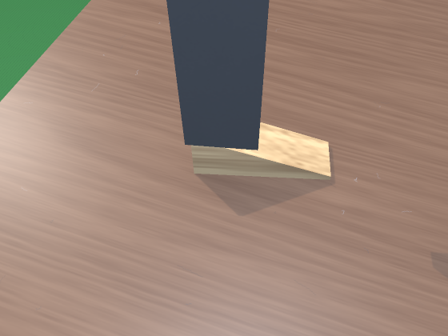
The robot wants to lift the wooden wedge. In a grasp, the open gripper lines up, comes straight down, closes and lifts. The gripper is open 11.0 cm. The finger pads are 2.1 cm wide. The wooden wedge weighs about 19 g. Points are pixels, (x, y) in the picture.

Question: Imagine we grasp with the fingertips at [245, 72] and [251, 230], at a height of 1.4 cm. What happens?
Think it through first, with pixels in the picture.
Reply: Way in: clear.
The fingers overlap it by 1.0 cm from their tips.
Width at the pads: 2.5 cm
Once gripped, the pads press on it head-on.
Weight: about 19 g
Center of mass: [244, 146], 0.1 cm horizontally from the middle of where it's gripped
The pads can hold that.
Answer: It's held firmly, and lifts cleanly.
